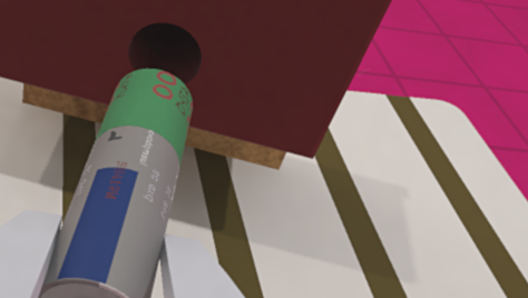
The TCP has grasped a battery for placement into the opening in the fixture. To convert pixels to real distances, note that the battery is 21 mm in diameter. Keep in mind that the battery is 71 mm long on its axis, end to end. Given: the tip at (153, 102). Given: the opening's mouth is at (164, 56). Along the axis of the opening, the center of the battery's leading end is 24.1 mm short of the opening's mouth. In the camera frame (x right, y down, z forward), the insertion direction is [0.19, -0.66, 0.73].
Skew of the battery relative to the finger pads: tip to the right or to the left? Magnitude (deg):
6 degrees right
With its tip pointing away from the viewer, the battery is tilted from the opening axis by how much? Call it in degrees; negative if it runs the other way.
0
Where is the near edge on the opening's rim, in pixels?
(174, 24)
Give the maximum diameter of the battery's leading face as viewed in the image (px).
79
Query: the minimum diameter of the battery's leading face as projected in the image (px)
65
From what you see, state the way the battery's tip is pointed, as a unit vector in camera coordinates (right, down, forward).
[0.19, -0.66, 0.73]
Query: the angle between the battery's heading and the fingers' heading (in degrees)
29
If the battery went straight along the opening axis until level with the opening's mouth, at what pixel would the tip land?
(167, 56)
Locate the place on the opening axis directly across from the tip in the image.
(150, 103)
